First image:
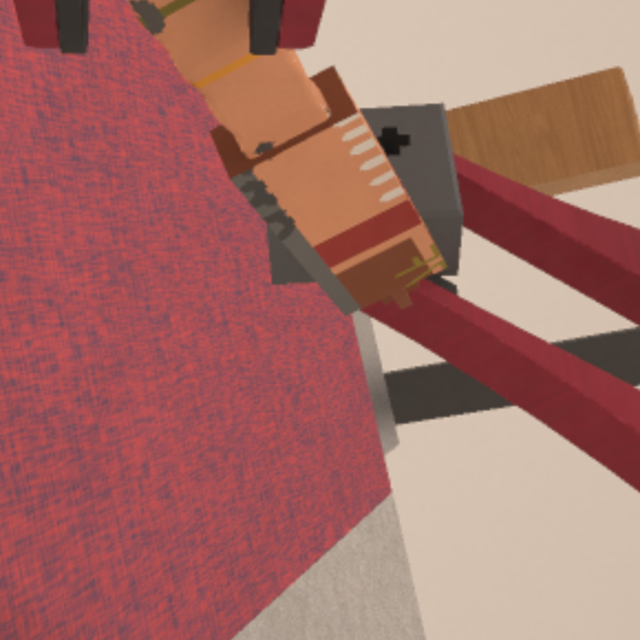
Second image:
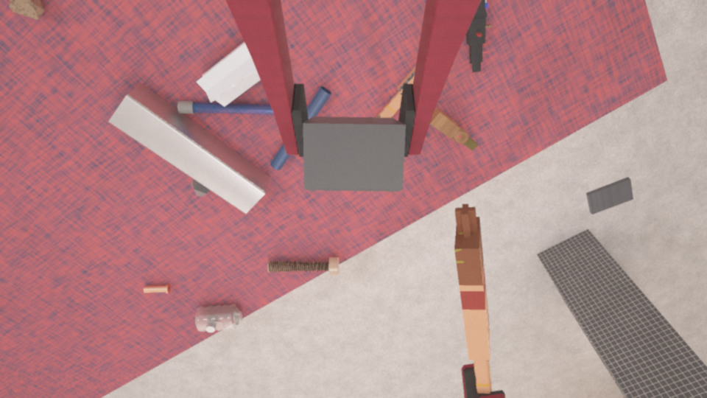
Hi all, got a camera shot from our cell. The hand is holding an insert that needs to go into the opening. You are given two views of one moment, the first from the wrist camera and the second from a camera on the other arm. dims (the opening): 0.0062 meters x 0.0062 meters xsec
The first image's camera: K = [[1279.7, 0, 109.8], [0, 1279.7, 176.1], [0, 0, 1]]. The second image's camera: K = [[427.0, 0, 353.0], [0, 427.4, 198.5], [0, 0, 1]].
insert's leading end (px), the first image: (399, 291)
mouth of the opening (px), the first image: (391, 141)
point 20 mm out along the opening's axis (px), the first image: (393, 50)
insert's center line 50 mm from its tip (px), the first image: (290, 134)
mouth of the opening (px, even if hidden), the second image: (339, 183)
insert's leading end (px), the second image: (465, 208)
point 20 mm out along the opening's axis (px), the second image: (338, 255)
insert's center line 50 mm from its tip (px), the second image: (478, 335)
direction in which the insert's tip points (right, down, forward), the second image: [-0.22, -0.84, -0.49]
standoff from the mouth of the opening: 7.0 mm
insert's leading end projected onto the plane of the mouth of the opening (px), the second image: (467, 183)
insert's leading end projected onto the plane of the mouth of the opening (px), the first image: (398, 319)
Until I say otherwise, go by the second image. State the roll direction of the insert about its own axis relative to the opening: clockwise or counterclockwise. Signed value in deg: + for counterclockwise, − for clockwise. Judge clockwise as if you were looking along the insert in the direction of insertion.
17
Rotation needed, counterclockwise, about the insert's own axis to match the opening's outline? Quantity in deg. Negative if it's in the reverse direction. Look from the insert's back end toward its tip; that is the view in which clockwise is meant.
-17
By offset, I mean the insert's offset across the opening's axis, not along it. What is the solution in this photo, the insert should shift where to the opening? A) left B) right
A
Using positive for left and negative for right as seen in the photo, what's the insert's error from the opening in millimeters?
-33.4 mm
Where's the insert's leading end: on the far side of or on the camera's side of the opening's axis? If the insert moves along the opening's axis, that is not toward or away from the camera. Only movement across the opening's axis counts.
far side
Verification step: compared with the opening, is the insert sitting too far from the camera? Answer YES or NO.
YES
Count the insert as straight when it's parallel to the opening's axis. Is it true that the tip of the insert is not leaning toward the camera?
No
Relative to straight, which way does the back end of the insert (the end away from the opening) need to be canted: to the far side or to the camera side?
Camera side
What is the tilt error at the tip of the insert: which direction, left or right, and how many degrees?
Left, 11°
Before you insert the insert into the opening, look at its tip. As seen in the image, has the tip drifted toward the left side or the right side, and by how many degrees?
The left side, 11 degrees
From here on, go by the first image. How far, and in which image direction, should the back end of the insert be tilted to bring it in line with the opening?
14° to the right
